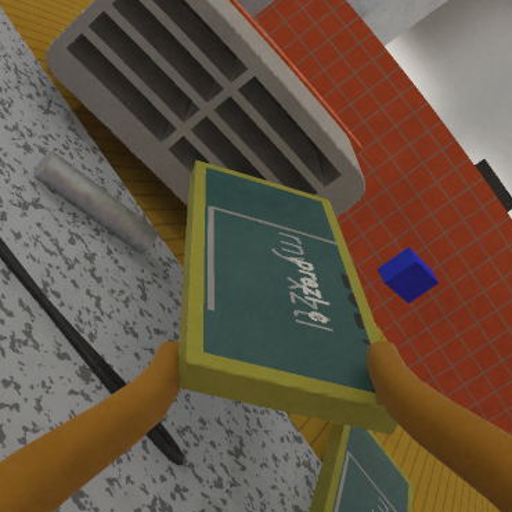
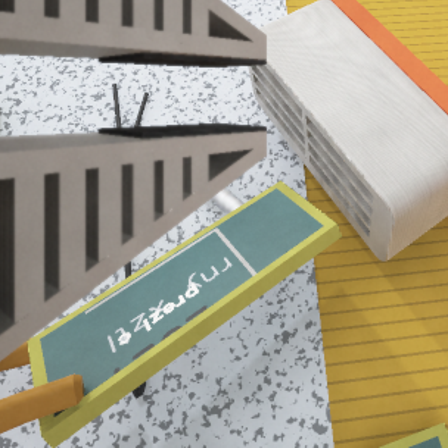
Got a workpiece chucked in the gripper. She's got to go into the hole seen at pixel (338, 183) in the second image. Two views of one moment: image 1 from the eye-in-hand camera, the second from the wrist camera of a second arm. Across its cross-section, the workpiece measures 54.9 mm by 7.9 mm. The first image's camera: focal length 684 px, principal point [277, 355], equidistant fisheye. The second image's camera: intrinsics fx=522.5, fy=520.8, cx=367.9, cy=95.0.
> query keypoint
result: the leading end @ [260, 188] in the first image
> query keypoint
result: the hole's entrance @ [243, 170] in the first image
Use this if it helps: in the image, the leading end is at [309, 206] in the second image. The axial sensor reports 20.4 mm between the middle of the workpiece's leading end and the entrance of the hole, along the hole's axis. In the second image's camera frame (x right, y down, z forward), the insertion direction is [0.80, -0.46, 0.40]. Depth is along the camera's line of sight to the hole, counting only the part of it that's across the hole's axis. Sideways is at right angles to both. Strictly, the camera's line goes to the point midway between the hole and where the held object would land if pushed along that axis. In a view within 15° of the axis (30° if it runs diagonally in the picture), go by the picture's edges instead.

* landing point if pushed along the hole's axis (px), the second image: [343, 184]
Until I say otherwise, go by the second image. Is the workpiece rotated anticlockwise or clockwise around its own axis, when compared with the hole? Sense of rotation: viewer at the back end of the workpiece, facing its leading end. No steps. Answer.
anticlockwise
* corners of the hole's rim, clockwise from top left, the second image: [308, 141], [370, 220], [370, 227], [308, 150]
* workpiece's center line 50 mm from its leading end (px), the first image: [270, 246]
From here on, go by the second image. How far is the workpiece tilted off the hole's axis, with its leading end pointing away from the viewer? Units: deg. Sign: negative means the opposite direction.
3.2
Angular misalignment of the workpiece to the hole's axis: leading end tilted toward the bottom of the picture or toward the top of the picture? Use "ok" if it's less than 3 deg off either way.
ok
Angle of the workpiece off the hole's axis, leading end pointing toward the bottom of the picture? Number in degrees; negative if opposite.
-1.4
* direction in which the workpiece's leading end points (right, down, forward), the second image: [0.76, -0.46, 0.45]
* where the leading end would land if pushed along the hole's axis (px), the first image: [260, 170]
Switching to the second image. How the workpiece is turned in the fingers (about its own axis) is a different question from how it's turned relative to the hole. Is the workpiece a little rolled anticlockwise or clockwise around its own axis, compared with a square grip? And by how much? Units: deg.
clockwise, 20.0 deg
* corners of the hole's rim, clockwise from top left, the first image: [190, 129], [206, 115], [294, 210], [278, 222]
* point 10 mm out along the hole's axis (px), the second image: [322, 193]
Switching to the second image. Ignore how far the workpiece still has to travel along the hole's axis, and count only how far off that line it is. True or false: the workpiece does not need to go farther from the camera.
False
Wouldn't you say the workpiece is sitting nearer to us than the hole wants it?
Yes
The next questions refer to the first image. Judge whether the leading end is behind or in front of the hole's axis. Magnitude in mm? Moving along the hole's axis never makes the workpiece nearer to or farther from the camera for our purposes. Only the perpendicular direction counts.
in front, 0.3 mm
